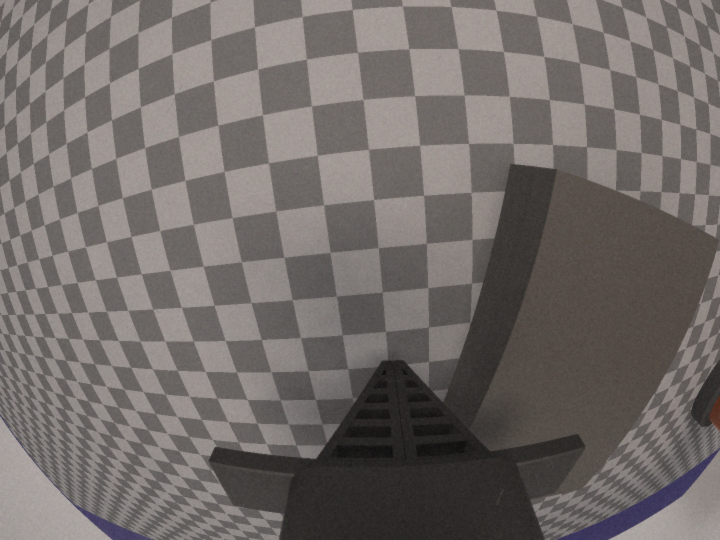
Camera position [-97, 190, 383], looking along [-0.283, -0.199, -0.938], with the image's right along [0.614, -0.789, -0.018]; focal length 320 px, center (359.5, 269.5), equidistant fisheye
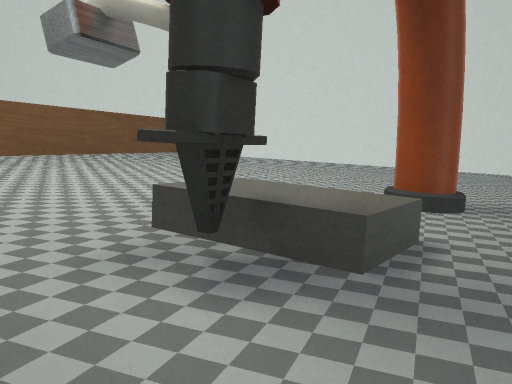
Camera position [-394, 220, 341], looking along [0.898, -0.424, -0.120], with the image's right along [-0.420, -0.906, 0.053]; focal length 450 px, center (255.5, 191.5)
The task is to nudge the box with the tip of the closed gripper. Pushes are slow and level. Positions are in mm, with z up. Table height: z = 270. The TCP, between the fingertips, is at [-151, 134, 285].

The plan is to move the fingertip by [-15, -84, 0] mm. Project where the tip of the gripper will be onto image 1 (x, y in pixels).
[491, 455]

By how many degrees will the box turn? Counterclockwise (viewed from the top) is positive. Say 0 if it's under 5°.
24
